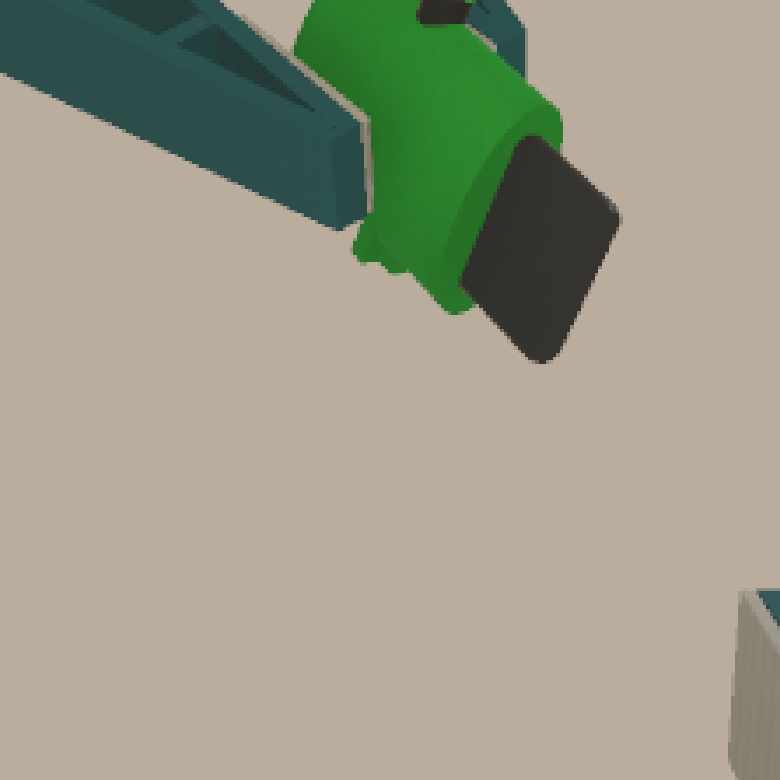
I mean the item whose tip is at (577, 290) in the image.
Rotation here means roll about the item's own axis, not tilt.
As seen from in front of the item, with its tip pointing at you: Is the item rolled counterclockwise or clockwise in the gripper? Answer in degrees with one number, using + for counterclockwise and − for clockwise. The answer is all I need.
-25
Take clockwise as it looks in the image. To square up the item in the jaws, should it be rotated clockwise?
No
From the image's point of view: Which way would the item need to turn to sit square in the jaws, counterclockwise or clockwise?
Counterclockwise
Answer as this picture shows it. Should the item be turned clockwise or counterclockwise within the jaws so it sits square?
Counterclockwise
